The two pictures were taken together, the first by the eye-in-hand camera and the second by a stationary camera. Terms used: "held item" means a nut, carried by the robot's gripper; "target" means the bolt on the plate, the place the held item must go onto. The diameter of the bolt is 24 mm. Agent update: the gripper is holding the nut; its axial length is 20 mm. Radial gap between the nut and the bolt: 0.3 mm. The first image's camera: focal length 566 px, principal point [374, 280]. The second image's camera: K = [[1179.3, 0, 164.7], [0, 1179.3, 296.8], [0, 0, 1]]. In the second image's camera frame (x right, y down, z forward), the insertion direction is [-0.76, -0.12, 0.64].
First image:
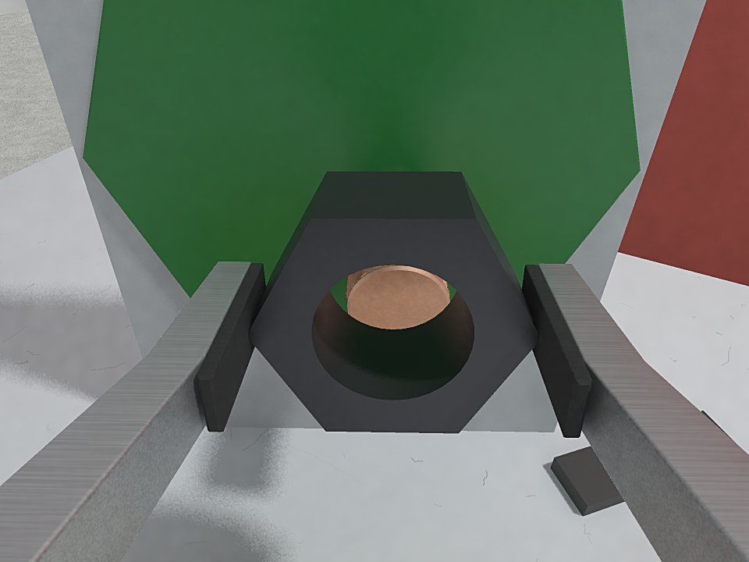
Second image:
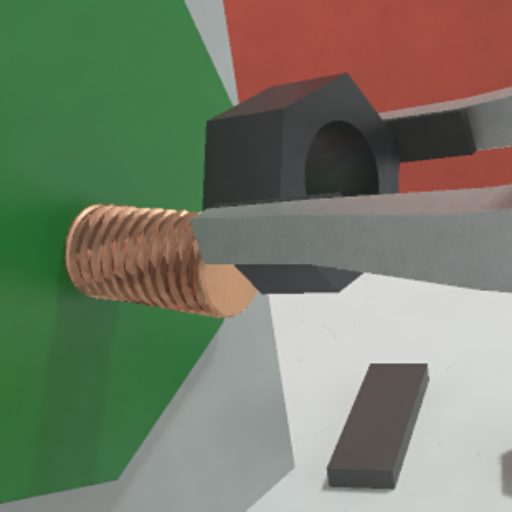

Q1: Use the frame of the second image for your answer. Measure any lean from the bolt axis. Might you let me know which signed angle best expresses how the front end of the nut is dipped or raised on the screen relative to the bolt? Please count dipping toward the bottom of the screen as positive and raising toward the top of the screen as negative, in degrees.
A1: +7°

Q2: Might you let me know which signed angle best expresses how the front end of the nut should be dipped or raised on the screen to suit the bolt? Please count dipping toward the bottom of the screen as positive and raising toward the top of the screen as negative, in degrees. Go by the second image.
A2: -7°

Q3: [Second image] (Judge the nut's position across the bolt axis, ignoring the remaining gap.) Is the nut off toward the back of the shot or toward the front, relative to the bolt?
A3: Toward the front

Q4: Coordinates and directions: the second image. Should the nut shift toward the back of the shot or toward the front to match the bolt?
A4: Toward the back

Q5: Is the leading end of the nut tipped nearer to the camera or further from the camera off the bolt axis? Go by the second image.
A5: Further

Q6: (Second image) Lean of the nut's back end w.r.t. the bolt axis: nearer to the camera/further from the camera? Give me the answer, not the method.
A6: Nearer

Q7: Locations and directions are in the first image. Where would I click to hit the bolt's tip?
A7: [398, 308]

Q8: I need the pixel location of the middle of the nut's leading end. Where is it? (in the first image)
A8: [393, 273]

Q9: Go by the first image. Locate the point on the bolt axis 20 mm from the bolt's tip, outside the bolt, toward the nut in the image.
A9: [401, 376]

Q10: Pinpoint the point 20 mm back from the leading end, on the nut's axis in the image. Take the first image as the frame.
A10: [392, 335]

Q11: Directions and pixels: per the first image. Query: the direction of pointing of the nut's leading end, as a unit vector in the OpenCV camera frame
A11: [0.03, -0.48, 0.87]

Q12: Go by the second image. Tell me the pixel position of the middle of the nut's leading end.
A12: [265, 190]

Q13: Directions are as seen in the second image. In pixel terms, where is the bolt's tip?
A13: [234, 267]

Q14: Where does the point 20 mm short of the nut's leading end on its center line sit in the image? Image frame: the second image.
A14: [341, 182]

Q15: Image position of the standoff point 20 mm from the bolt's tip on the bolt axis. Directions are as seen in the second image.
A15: [308, 277]

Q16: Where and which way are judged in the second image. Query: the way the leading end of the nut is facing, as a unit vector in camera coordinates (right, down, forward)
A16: [-0.70, 0.01, 0.71]

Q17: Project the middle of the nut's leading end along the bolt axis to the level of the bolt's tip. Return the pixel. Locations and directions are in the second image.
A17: [214, 186]

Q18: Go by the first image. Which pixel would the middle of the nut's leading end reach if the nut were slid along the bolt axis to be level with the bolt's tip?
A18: [391, 231]
